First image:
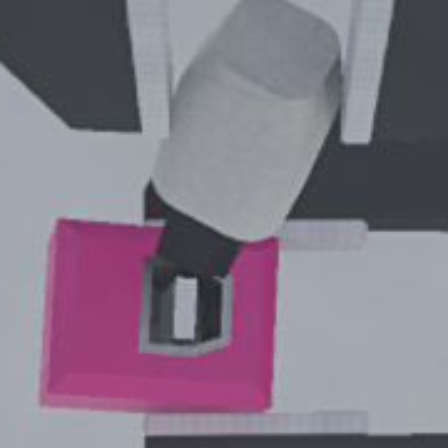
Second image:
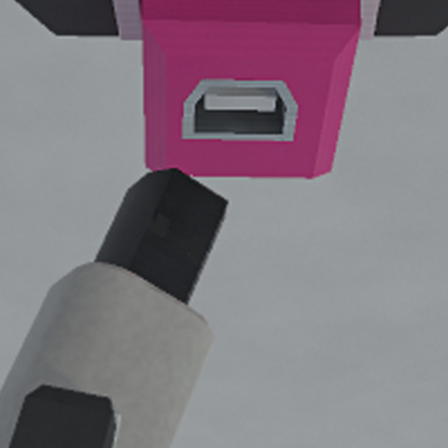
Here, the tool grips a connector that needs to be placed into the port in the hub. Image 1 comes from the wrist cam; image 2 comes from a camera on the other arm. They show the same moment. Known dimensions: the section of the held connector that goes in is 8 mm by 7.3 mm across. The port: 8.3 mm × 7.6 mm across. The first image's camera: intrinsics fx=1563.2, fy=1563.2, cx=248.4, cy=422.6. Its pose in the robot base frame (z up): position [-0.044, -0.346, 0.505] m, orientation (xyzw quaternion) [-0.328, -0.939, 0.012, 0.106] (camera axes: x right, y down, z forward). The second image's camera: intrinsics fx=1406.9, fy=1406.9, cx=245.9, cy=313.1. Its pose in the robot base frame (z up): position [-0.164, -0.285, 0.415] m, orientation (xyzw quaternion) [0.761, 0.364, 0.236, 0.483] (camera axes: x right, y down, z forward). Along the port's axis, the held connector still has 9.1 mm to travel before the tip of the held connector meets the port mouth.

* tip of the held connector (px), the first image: [203, 242]
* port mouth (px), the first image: [186, 307]
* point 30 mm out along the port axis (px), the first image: [242, 250]
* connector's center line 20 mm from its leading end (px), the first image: [249, 123]
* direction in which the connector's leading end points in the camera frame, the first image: [-0.22, 0.43, 0.88]
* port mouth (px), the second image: [240, 110]
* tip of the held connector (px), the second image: [184, 196]
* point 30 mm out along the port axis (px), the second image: [242, 420]
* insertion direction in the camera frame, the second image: [-0.01, -0.90, 0.43]
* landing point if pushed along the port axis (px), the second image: [185, 109]
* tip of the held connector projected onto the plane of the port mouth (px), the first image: [189, 260]
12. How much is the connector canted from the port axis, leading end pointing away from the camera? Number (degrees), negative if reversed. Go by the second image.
2
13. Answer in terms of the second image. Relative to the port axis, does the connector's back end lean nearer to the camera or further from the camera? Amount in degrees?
2 degrees nearer
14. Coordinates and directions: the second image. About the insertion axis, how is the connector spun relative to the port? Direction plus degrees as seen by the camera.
CW 27°
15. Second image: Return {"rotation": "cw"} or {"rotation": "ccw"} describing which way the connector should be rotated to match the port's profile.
{"rotation": "ccw"}
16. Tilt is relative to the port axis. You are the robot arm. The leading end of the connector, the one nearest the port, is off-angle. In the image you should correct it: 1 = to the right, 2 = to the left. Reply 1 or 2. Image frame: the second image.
2
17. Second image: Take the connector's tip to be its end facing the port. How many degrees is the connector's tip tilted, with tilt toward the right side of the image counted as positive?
20°
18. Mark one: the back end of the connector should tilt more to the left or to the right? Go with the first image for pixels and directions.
left
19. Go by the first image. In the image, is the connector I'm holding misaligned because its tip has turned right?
No
